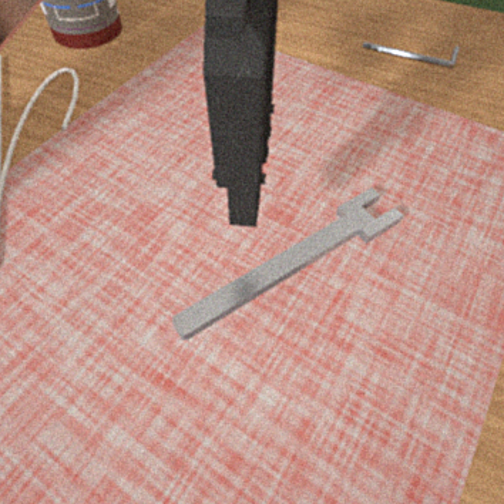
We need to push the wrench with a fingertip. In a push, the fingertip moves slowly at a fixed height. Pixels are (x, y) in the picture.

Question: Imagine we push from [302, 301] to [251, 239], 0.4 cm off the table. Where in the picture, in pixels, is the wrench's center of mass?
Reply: [301, 255]

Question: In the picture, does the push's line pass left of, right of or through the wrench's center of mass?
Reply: Left of it

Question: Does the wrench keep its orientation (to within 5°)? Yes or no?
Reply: No
